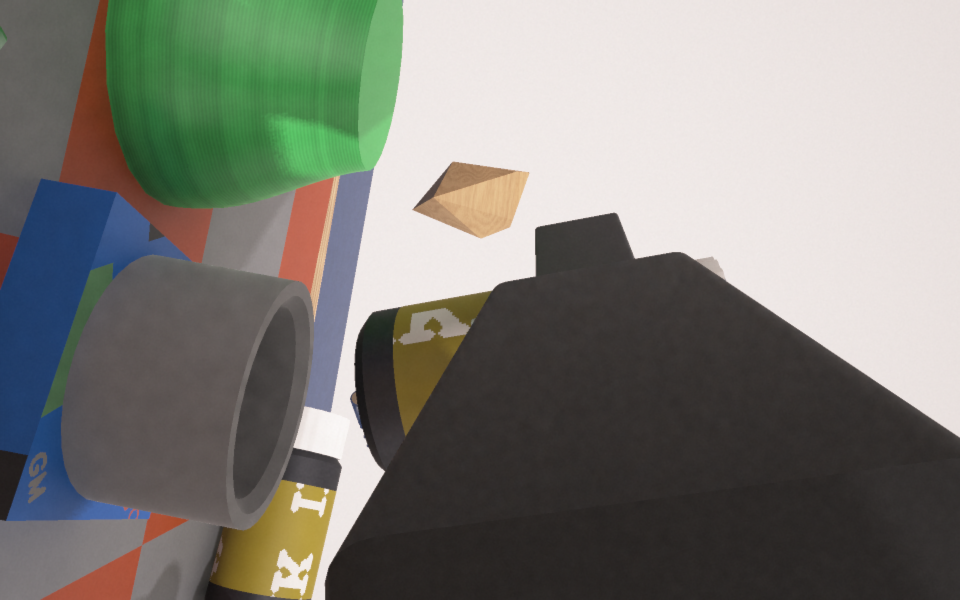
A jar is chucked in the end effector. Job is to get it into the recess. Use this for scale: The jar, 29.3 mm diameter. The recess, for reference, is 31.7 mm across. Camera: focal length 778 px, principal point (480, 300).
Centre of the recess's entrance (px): (276, 403)
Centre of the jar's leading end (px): (378, 396)
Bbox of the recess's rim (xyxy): [238, 308, 306, 500]
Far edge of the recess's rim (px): (298, 405)
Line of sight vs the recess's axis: 75°
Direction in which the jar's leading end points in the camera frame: [-0.98, 0.17, 0.13]
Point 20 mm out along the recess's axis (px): (395, 425)
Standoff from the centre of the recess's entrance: 15 mm
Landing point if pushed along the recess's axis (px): (291, 380)
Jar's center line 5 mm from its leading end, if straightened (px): (407, 402)
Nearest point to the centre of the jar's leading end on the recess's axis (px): (368, 420)

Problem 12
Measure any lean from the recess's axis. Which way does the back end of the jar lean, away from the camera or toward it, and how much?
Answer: Toward the camera, 9 degrees.

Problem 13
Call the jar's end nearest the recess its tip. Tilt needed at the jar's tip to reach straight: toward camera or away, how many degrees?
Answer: Toward, 9°

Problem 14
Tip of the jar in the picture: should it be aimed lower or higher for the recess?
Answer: higher

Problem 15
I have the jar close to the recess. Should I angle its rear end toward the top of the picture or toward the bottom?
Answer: Bottom

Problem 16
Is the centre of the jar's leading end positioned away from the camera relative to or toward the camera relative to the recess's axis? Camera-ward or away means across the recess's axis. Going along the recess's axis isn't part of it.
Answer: Away
